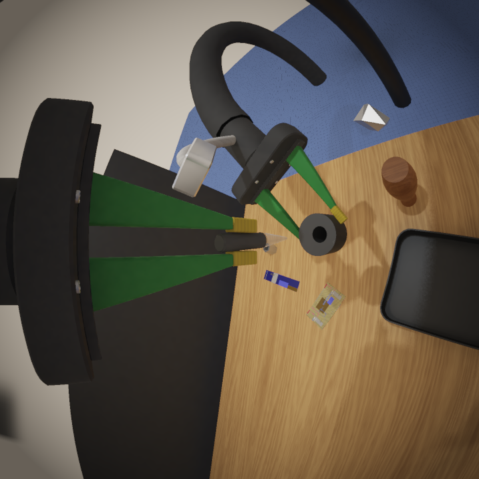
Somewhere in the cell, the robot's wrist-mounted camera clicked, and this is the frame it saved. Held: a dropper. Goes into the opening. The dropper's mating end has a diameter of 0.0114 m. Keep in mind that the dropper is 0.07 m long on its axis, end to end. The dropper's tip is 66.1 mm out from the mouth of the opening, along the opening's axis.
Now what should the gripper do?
It's lined up and straight, so push it straight in.
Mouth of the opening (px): (319, 234)
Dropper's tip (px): (286, 238)
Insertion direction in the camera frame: [0.74, -0.05, 0.67]
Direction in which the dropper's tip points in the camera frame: [0.74, -0.05, 0.67]
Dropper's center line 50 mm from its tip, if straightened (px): (242, 241)
